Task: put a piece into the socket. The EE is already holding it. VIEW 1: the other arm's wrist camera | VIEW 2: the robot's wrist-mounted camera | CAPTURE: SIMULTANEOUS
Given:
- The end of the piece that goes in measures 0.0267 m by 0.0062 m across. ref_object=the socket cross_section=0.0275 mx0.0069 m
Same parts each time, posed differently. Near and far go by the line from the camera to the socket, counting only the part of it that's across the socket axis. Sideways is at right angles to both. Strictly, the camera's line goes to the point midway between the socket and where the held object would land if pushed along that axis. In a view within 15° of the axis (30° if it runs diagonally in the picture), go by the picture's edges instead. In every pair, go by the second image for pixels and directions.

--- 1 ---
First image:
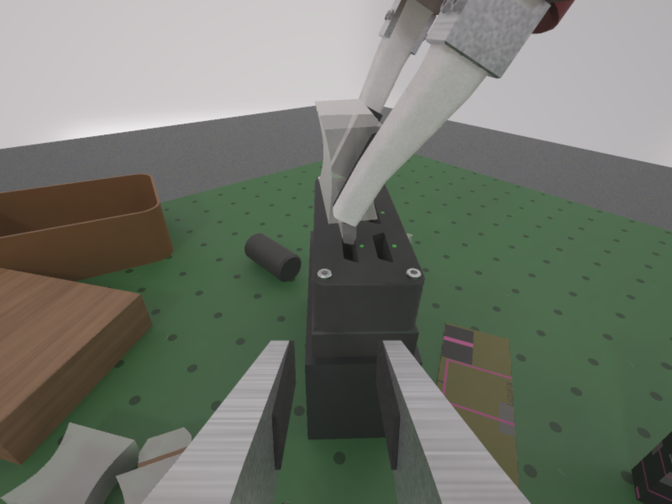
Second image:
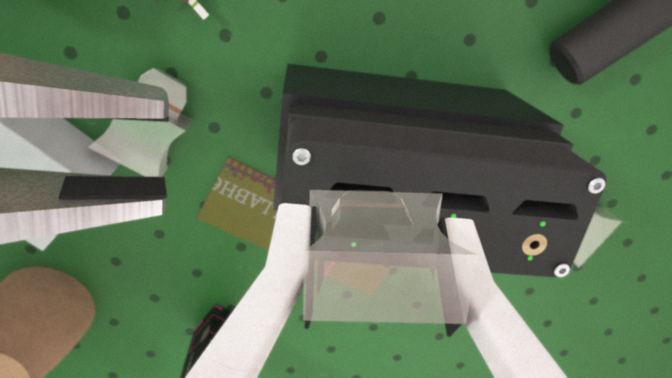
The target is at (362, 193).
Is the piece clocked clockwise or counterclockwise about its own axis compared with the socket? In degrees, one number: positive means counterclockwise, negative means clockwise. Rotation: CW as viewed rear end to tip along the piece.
5

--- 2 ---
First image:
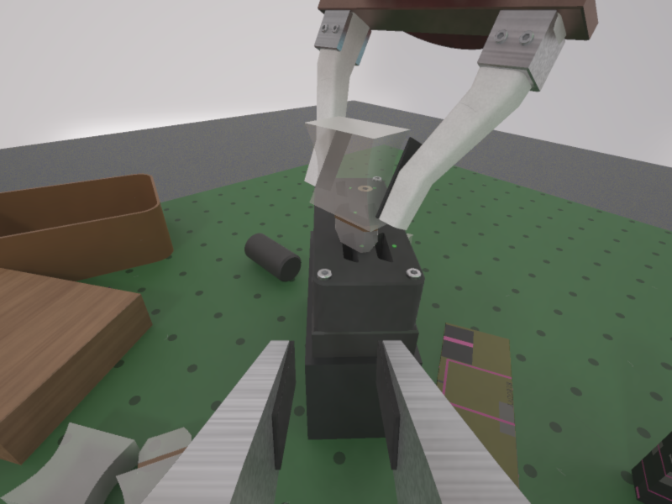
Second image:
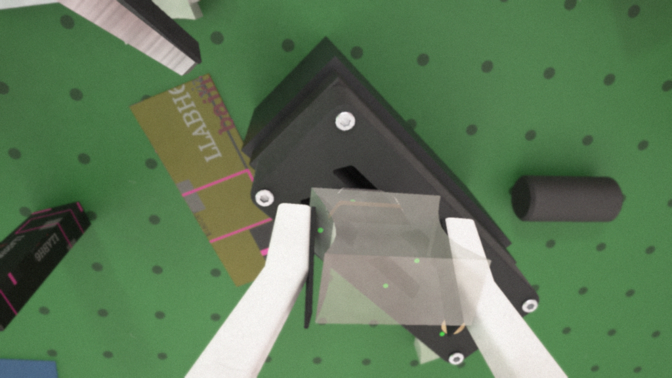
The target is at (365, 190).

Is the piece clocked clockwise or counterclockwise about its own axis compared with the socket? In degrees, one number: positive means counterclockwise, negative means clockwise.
39

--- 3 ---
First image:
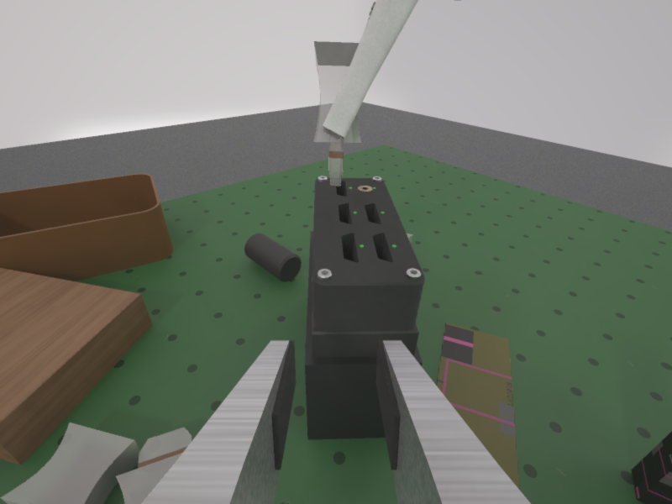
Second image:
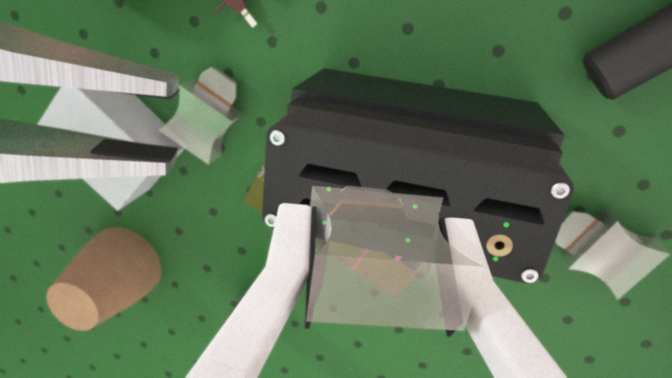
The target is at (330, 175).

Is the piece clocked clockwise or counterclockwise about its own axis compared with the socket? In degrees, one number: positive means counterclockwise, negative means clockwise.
-1

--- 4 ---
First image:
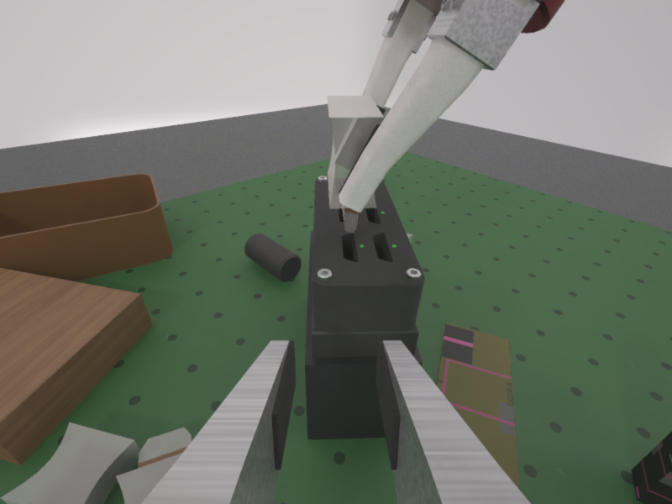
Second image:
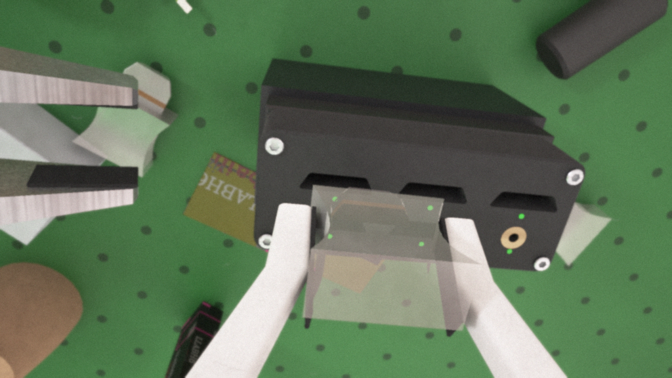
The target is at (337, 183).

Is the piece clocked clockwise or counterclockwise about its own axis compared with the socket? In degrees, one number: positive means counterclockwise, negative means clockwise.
0
